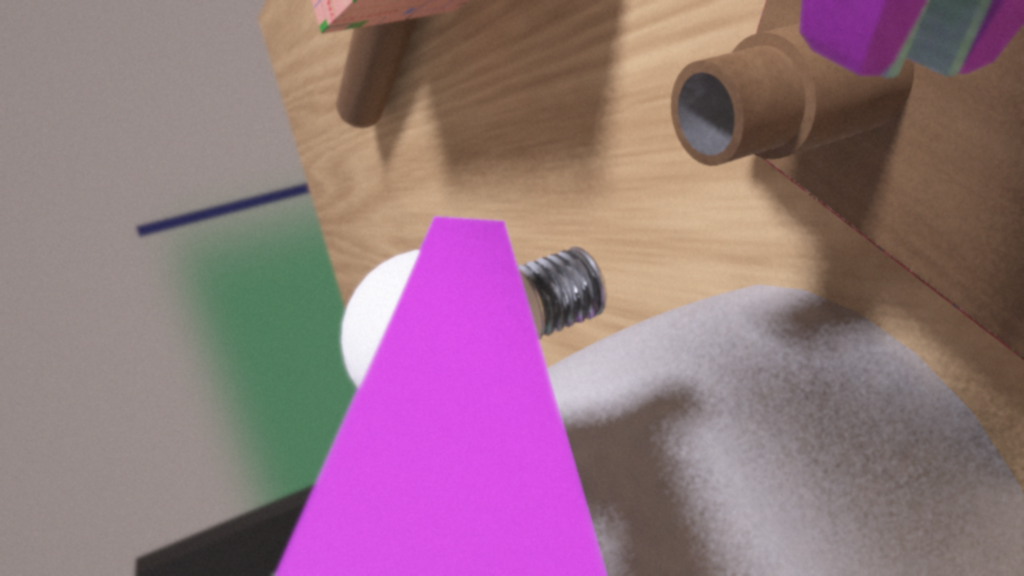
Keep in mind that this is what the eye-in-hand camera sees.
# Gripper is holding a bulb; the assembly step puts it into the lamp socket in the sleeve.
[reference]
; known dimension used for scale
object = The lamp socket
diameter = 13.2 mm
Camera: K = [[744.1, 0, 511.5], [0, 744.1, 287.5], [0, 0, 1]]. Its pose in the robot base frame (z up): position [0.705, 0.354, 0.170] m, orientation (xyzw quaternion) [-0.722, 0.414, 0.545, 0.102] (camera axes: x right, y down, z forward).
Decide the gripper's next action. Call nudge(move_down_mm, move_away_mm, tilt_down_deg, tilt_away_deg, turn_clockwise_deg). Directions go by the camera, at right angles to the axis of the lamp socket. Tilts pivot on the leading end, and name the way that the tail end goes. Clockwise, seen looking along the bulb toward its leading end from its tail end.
nudge(-19.5, -8.3, 0, 0, 0)

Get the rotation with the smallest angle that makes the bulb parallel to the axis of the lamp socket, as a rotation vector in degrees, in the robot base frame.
[0, 0, 0]

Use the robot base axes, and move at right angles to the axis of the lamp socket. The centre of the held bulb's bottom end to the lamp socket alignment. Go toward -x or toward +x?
+x

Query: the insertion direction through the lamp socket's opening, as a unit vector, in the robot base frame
[0.00, 0.00, -1.00]
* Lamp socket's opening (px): [704, 114]
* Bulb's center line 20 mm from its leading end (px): [474, 321]
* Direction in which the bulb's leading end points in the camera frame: [0.87, -0.30, 0.39]
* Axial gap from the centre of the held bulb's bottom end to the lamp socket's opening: 25 mm
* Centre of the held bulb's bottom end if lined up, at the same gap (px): [574, 150]
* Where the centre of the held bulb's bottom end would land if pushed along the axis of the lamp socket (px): [707, 237]
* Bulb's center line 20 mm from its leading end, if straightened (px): [474, 321]
